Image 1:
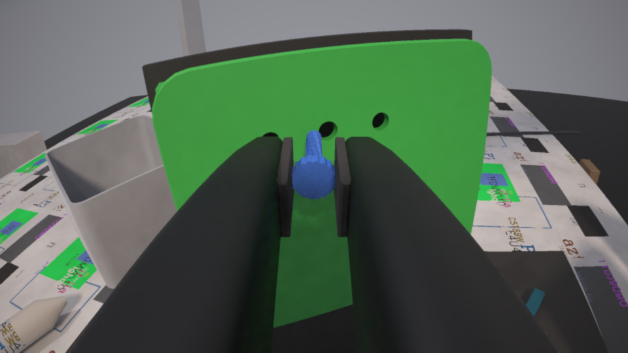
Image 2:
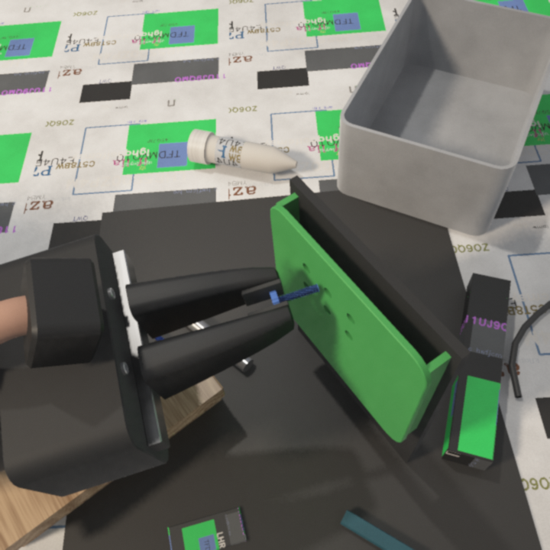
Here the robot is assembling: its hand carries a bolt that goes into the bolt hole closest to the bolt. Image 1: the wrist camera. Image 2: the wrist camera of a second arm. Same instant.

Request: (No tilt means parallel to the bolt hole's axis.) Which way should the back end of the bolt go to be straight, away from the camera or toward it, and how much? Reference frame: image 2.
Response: Toward the camera, 13 degrees.
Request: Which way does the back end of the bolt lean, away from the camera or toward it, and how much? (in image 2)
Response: Away from the camera, 13 degrees.
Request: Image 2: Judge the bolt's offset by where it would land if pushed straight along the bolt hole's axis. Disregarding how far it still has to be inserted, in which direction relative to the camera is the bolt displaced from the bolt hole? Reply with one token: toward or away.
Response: away
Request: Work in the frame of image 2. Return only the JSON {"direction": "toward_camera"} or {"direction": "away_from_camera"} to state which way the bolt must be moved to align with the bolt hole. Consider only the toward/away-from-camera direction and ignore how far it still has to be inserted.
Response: {"direction": "toward_camera"}
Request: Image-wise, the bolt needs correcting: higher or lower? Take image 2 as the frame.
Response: Lower
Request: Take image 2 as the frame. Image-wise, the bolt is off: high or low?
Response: High
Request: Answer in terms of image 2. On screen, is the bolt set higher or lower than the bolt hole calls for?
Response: higher
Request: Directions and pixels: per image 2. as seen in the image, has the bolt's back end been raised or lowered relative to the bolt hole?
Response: it's been raised.
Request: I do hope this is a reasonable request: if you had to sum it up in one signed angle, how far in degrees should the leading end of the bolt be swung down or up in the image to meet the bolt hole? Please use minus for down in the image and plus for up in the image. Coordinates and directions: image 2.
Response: +15°
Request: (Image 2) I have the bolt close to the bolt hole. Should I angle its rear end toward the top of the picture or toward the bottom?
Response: Bottom
